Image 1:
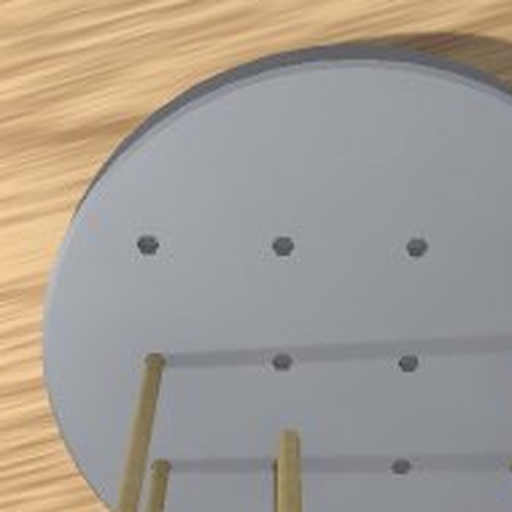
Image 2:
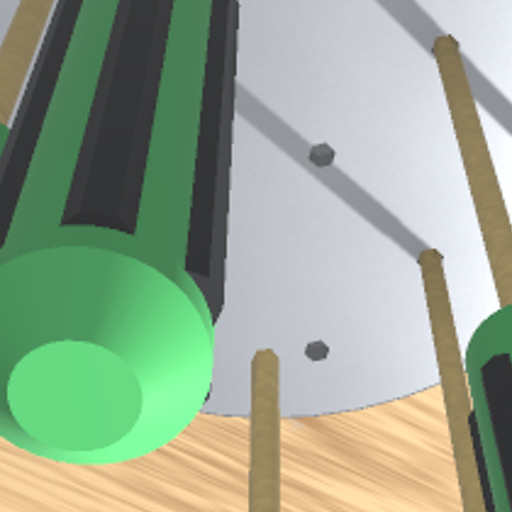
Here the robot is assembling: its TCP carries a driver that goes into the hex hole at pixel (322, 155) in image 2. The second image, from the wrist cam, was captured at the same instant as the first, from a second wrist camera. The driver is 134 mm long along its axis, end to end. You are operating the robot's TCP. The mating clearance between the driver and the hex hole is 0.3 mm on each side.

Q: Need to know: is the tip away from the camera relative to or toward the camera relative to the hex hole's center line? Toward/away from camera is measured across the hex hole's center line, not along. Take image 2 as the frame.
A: away
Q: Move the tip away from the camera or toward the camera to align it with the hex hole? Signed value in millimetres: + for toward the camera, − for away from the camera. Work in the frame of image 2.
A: 6.1
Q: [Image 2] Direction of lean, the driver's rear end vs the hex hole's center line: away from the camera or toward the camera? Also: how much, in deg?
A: 0°
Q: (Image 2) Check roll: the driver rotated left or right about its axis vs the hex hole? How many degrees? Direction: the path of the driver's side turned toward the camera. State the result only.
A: right, 8°
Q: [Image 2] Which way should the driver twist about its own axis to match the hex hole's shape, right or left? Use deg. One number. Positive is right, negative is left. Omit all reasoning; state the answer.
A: -8
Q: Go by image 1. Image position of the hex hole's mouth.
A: (282,362)
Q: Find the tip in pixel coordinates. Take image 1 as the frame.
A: (288,437)
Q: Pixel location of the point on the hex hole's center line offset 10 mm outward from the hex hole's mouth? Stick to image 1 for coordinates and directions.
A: (282,390)
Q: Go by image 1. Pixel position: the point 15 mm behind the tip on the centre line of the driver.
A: (289,496)
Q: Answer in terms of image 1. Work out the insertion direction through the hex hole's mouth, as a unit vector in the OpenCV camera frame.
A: [-0.03, -0.53, 0.84]
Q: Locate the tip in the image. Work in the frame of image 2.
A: (265,358)
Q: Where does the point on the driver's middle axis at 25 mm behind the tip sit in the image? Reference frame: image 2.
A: (264,492)
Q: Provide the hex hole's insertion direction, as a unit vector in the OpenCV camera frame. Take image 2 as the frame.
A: [-0.03, -0.53, 0.84]
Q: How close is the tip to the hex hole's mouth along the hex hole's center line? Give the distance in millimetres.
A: 41.7 mm
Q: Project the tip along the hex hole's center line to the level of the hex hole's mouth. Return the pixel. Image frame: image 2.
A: (266,196)
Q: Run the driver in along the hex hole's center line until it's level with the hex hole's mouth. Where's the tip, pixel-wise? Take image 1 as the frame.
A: (287,312)
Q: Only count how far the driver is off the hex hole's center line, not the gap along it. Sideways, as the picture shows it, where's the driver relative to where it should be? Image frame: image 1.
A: Too far right
